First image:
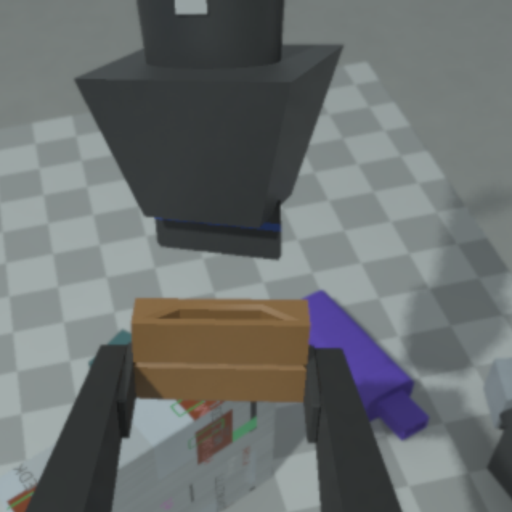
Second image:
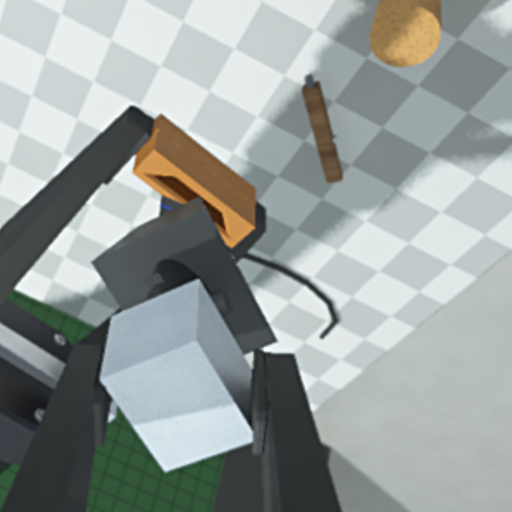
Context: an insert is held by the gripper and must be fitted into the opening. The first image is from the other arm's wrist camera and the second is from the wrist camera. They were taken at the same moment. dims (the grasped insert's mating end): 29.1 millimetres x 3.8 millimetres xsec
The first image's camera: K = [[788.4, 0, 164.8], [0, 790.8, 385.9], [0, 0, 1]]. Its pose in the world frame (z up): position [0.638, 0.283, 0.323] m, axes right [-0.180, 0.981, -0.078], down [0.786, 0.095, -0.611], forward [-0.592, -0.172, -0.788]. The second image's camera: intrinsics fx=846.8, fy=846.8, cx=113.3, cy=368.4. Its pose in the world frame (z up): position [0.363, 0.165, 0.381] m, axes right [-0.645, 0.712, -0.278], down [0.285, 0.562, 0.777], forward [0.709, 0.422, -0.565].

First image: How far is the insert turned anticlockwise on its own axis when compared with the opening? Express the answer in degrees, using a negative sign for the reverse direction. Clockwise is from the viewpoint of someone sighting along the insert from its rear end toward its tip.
-22

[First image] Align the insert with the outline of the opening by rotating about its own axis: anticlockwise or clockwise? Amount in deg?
Anticlockwise, 22 deg

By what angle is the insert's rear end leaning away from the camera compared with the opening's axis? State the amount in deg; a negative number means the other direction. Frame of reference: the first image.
7

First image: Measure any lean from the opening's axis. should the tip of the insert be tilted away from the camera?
yes

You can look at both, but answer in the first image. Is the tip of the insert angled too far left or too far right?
Too far right

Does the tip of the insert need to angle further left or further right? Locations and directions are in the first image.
Further left
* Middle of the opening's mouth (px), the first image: [220, 311]
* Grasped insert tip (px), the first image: [220, 250]
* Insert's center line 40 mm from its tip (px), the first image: [210, 53]
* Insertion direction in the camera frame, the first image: [0.04, 0.77, 0.64]
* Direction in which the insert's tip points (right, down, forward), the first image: [0.08, 0.84, 0.54]
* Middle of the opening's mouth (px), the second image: [194, 200]
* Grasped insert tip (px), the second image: [191, 231]
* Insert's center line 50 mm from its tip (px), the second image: [184, 327]
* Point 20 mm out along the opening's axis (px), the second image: [189, 239]
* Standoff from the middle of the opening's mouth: 16.0 mm
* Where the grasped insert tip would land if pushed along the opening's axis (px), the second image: [194, 200]
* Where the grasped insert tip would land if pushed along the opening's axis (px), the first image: [220, 311]

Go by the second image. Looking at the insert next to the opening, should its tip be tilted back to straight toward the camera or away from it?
Its tip should be tilted back toward the camera.

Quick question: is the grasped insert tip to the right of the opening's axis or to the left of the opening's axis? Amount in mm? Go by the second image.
0.0 mm
